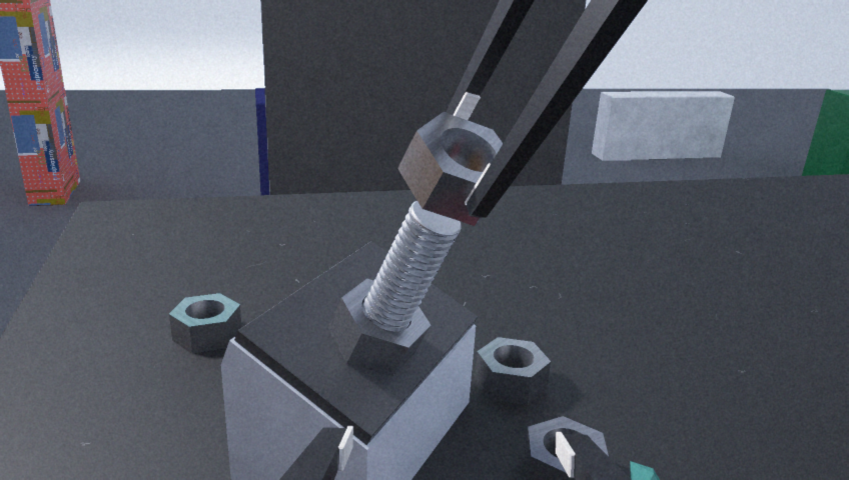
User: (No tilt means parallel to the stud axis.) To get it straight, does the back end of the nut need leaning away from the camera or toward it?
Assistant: Away from the camera

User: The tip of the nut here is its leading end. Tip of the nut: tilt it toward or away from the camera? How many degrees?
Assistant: Toward, 9°

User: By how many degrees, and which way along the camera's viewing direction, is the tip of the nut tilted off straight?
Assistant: 9° away from the camera

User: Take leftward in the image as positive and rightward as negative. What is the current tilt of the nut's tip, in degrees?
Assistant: 3°

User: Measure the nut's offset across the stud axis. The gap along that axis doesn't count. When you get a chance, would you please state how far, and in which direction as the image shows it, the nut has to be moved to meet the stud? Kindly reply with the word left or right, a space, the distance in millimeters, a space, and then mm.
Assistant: right 1.3 mm
